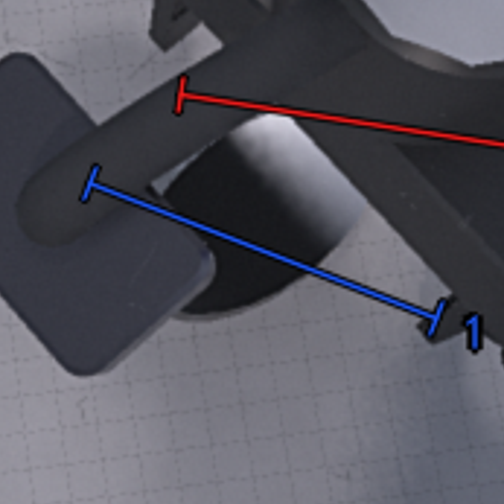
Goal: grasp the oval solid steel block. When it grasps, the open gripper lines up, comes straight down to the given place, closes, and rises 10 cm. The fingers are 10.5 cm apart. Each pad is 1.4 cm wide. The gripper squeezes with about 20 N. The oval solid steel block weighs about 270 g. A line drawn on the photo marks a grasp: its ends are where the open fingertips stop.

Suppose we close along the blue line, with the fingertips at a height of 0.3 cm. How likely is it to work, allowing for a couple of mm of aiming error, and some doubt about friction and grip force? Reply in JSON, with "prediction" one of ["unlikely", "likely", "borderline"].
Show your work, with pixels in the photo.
Open fingertips: (90, 183) and (436, 318)
Way in: clear.
The fingers overlap it by 1.0 cm from their tips.
Width at the pads: 4.9 cm
Once gripped, the pads press on it about 10° from head-on.
Weight: about 270 g
Center of mass: (255, 213), 0.9 cm horizontally from the middle of where it's gripped
The pads can hold that.
Answer: {"prediction": "likely"}
